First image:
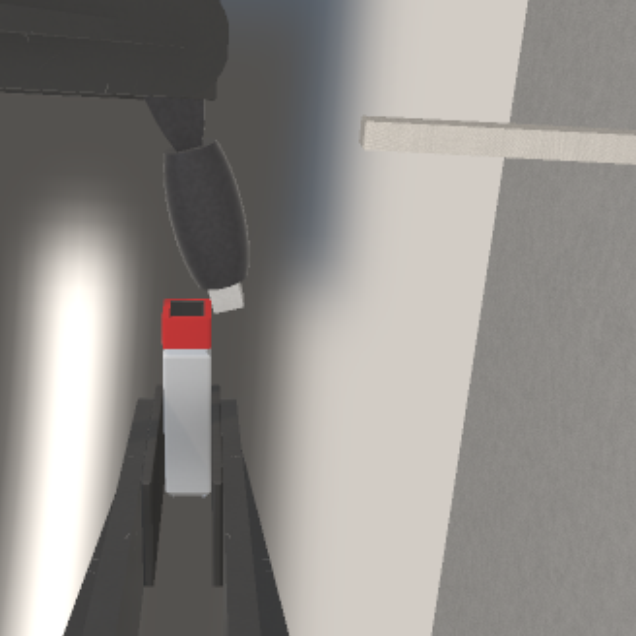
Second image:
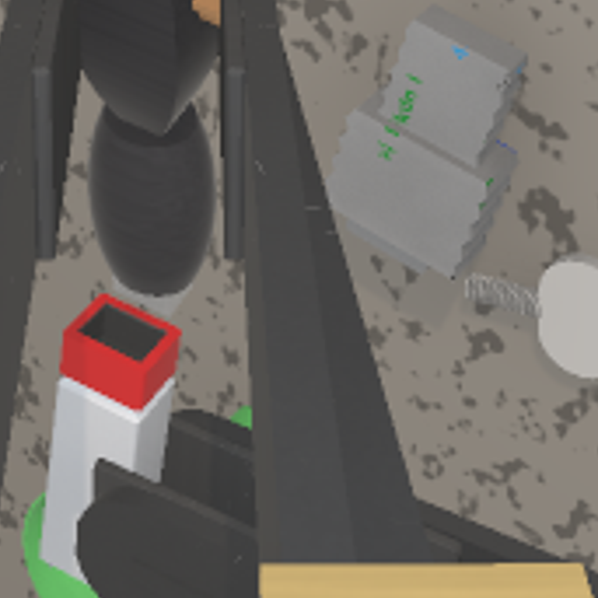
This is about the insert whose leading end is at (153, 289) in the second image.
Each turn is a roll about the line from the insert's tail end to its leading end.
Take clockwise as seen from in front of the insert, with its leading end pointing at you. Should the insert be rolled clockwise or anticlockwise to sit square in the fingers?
clockwise

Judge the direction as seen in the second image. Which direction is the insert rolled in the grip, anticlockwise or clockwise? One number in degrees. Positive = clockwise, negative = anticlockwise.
31

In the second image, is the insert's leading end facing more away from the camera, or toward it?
away

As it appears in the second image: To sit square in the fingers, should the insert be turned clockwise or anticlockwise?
anticlockwise
